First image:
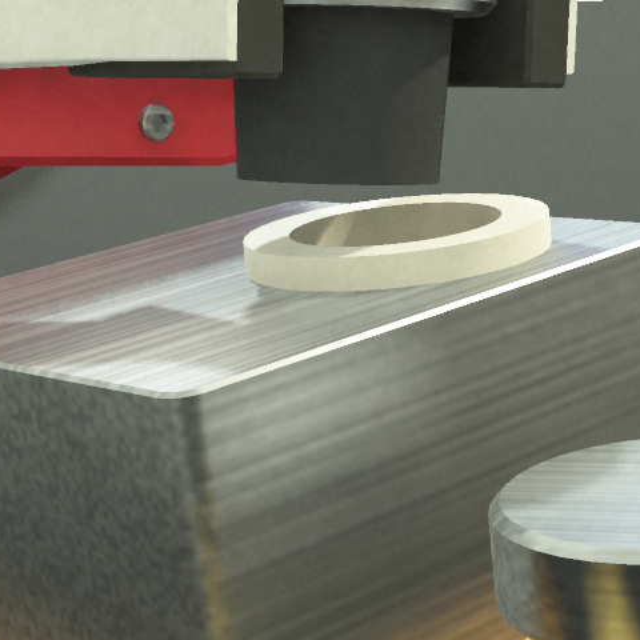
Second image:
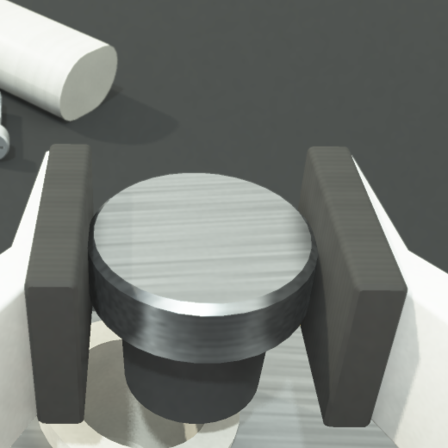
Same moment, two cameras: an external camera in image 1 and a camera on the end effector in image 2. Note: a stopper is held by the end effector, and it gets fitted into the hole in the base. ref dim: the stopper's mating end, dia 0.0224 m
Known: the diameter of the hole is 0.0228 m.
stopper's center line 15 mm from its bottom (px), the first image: (341, 32)
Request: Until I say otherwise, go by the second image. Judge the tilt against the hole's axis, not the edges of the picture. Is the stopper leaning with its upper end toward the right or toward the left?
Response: Its upper end is leaning toward the left.
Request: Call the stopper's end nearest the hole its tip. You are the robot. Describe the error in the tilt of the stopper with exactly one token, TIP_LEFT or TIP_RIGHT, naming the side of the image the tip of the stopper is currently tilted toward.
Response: TIP_RIGHT
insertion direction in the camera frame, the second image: [-0.18, 0.80, 0.57]
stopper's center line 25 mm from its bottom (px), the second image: (200, 243)
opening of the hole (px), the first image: (395, 223)
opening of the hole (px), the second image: (140, 390)
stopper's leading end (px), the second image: (191, 370)
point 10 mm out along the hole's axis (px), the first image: (385, 129)
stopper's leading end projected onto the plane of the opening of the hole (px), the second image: (183, 395)
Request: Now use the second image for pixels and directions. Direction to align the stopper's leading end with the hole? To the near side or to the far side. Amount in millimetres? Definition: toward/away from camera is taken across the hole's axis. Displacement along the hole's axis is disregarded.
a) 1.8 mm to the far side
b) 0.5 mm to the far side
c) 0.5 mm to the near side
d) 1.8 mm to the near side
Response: d
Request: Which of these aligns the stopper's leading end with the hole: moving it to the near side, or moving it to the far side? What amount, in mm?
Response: near side, 1.8 mm
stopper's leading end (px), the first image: (337, 180)
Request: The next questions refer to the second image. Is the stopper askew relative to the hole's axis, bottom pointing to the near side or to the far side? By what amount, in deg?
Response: far side, 3°
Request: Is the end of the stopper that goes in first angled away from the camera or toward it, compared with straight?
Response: away
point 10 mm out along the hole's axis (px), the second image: (152, 346)
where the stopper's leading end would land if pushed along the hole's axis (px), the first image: (343, 236)
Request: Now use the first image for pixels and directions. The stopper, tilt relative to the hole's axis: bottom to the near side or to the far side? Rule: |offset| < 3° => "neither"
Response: near side
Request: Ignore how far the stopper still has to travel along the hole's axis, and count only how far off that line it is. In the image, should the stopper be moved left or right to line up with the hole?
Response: Right
